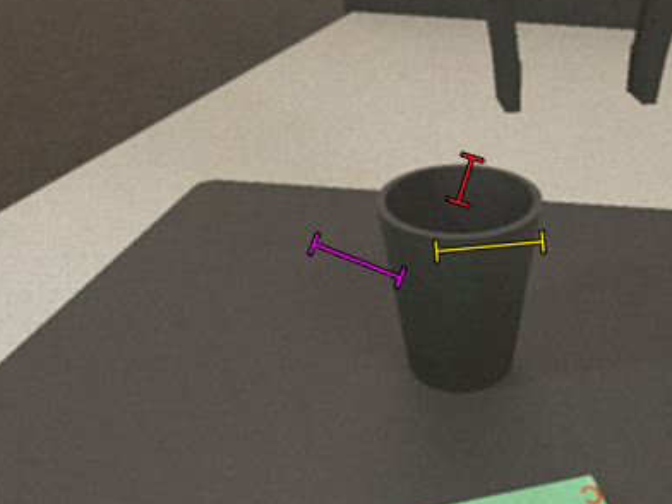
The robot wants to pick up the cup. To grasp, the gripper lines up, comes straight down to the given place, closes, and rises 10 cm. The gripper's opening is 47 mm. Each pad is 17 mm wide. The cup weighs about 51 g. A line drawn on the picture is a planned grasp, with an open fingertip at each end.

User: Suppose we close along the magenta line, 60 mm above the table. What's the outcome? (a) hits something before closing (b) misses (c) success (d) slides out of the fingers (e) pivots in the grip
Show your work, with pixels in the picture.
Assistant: Open fingertips: (313, 244) and (400, 277)
Way in: a finger hits the cup at (400, 228).
Answer: a
